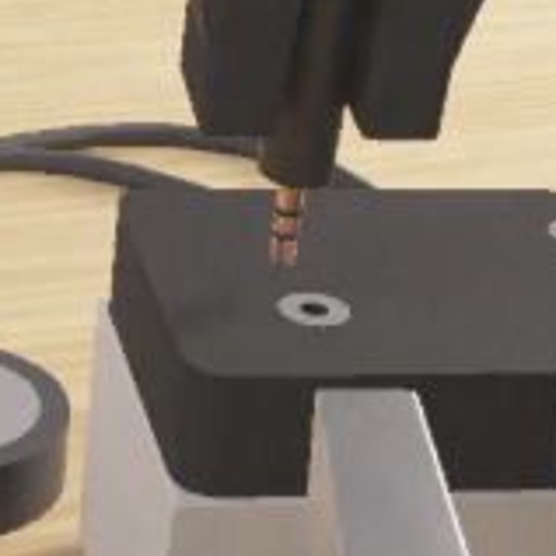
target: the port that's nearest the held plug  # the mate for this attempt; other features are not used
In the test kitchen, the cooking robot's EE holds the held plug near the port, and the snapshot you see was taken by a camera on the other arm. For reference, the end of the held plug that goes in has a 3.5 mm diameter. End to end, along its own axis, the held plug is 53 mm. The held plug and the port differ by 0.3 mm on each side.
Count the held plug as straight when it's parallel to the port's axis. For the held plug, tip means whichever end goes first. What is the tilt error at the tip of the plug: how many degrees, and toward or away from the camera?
6° away from the camera
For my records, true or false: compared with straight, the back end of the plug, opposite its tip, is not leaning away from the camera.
True
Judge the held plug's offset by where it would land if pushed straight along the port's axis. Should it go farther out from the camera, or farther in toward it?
Farther in toward the camera, 4.2 mm.
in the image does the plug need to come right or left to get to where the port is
right
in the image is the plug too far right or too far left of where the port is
too far left
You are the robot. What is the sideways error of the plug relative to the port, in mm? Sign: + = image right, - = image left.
-5.4 mm
